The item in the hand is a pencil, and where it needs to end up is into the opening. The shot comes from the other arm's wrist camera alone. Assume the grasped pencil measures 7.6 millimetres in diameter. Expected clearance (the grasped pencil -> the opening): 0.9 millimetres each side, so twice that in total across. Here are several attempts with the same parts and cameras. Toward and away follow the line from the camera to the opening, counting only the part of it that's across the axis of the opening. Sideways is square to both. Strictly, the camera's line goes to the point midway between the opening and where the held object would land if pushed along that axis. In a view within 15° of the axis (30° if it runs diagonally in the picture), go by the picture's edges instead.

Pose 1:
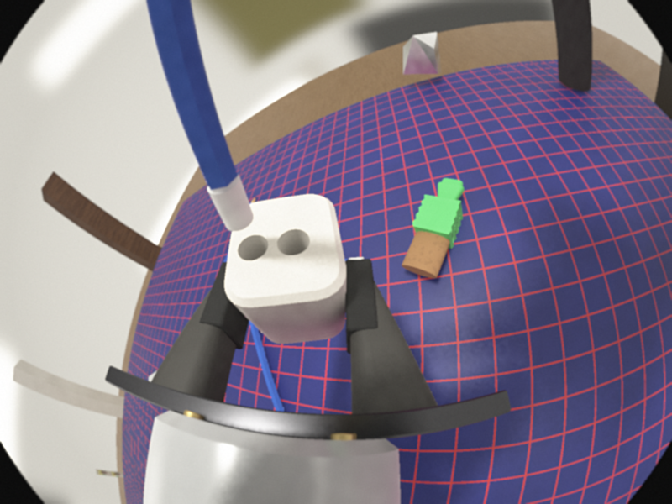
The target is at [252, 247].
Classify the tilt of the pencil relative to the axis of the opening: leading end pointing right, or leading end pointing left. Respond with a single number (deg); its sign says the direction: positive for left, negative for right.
0

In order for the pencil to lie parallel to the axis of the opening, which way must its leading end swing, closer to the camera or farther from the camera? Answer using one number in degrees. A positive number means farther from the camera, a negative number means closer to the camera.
0

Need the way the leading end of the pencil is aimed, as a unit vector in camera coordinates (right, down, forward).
[0.03, 0.59, 0.81]

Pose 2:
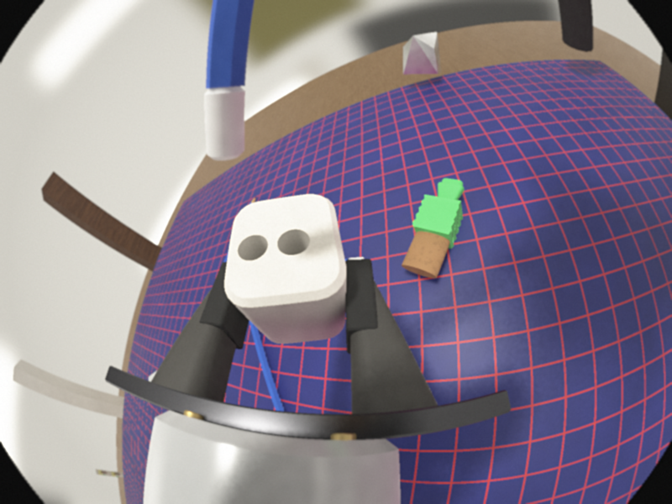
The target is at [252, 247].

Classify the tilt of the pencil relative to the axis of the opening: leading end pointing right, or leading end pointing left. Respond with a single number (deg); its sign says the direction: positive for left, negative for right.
16

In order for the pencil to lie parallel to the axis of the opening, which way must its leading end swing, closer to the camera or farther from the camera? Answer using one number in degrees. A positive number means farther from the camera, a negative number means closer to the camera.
8

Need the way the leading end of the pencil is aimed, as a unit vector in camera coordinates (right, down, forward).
[-0.14, 0.76, 0.63]

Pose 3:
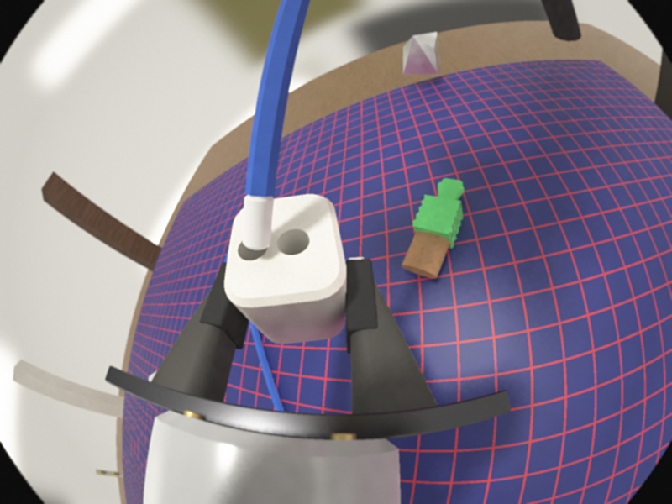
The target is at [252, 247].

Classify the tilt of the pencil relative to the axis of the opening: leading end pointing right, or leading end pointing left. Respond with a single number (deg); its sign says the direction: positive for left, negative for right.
26

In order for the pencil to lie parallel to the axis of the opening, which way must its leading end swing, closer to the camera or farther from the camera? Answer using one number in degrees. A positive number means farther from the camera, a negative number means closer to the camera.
24

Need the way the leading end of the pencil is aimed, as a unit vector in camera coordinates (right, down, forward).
[-0.15, 0.92, 0.35]

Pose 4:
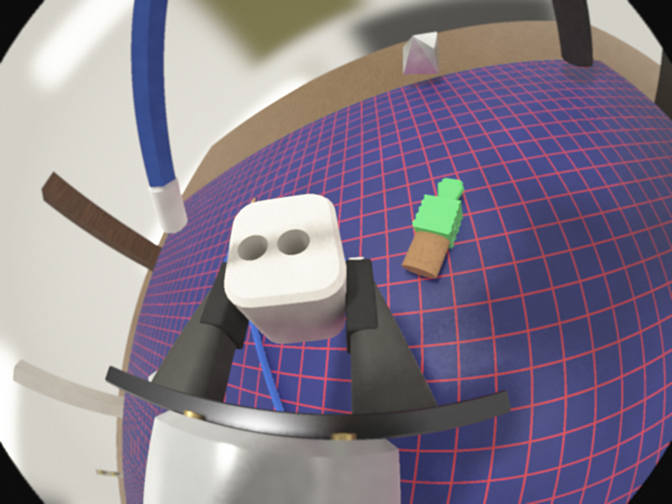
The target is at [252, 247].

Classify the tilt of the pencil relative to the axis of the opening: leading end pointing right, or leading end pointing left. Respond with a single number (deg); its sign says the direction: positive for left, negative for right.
15

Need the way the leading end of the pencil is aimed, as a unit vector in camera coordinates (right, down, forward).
[-0.17, 0.70, 0.69]

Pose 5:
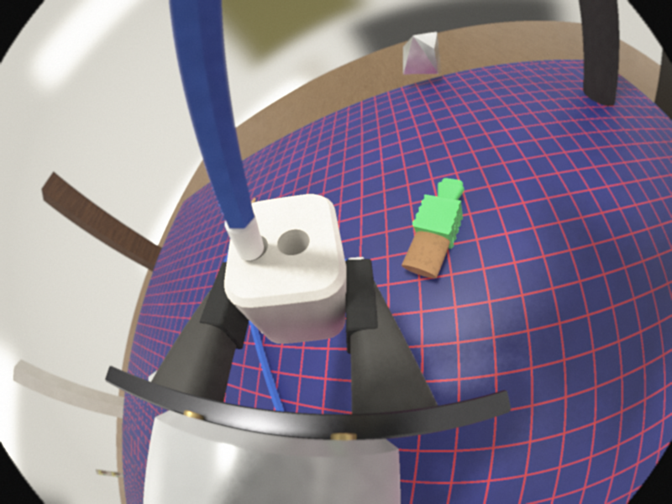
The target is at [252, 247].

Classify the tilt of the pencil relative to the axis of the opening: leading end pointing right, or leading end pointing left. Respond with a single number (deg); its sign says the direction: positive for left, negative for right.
4

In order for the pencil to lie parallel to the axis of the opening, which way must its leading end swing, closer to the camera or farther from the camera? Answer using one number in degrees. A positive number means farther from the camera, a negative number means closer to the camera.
-7

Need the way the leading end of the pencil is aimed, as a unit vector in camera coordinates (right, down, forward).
[-0.09, 0.54, 0.84]
